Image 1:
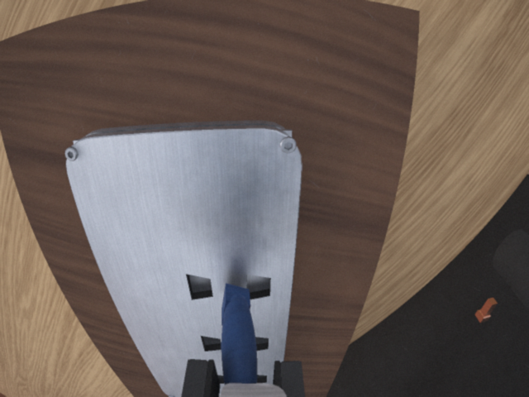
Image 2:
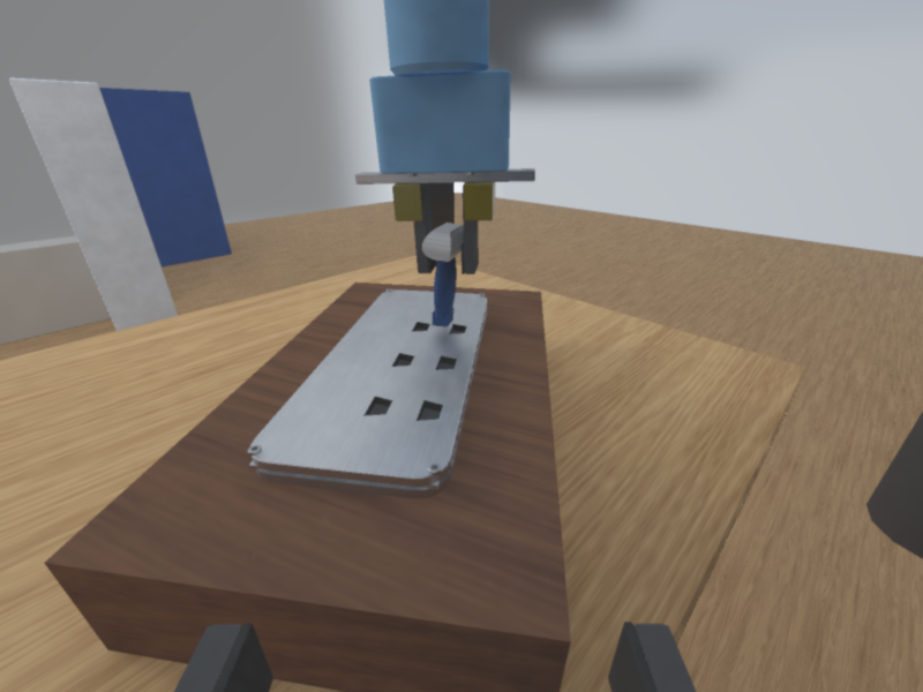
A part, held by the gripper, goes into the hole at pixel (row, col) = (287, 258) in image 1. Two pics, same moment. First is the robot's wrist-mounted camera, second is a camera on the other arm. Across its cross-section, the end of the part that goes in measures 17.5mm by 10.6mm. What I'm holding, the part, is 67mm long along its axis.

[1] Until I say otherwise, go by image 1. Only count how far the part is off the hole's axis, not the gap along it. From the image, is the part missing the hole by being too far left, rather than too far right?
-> Yes

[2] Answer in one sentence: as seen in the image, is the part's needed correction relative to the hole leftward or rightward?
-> Its needed correction is rightward.

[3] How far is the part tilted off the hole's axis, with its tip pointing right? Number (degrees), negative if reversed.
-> -4

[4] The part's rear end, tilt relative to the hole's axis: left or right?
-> right

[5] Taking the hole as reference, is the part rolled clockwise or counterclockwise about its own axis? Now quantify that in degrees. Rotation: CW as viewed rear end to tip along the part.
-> clockwise, 11°
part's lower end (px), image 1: (235, 296)
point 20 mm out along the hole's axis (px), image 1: (260, 322)
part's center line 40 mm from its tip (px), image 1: (240, 376)
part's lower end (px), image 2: (443, 322)
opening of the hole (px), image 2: (458, 329)
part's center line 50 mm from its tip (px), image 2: (446, 253)
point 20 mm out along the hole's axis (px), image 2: (458, 303)
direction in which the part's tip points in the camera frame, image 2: [-0.07, 0.88, 0.48]
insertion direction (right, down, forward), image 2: [0.00, 0.88, 0.47]
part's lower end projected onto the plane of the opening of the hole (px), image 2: (443, 328)
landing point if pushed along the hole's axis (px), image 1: (235, 288)
